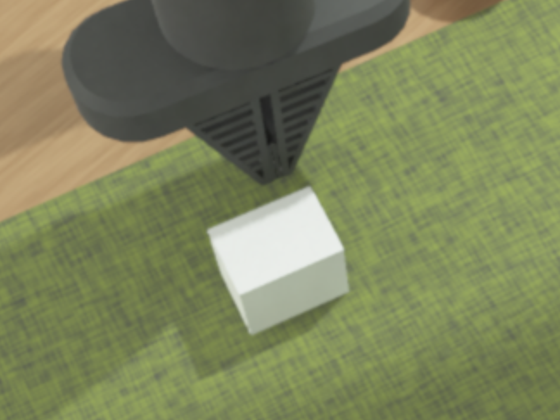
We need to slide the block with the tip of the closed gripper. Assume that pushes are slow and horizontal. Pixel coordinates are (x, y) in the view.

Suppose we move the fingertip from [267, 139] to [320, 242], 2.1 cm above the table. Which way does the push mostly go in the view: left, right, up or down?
down

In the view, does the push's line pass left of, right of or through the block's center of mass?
Right of it

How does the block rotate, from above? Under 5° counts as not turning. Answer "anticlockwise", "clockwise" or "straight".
clockwise
